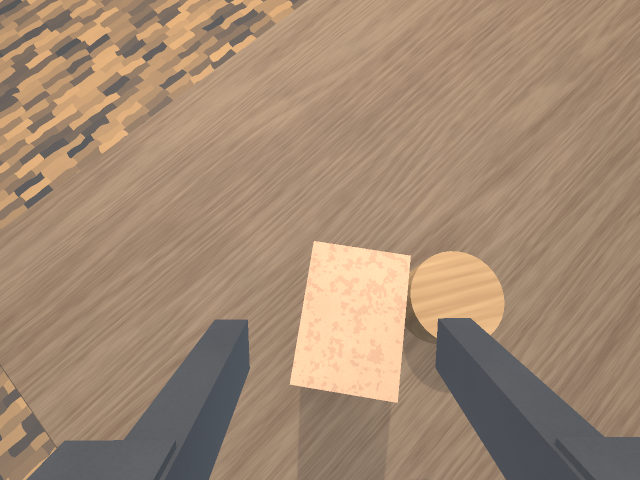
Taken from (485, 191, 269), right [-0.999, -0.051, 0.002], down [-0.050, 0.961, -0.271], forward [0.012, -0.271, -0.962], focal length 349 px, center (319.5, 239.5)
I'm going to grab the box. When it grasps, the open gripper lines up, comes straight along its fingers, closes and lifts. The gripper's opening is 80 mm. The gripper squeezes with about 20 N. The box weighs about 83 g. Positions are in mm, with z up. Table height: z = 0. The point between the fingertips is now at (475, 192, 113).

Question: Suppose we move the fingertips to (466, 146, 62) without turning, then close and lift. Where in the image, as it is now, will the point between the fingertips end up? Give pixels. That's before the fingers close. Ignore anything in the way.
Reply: (354, 263)

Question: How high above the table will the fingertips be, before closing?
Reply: 62 mm

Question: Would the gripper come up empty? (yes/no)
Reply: no

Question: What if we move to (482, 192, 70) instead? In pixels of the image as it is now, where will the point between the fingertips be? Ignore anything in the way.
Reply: (324, 341)

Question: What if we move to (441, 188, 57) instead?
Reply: (394, 337)

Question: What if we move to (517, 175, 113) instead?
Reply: (249, 296)

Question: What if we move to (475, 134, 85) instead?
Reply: (342, 232)
